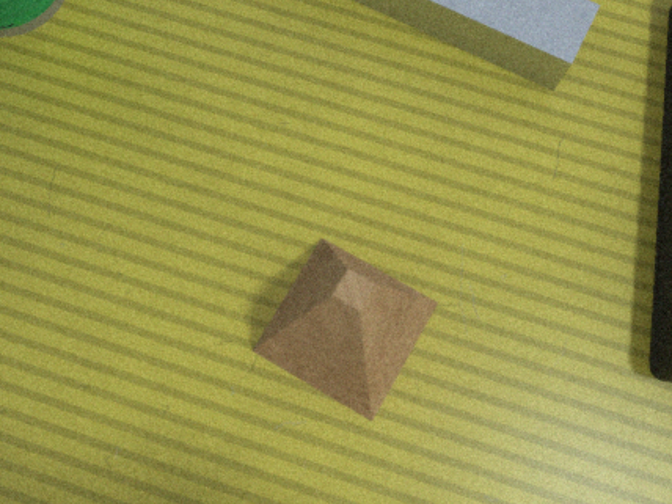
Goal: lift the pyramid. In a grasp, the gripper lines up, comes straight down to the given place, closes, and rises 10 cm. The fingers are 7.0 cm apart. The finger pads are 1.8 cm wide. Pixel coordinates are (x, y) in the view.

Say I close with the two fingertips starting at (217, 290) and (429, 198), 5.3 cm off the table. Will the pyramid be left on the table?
Yes
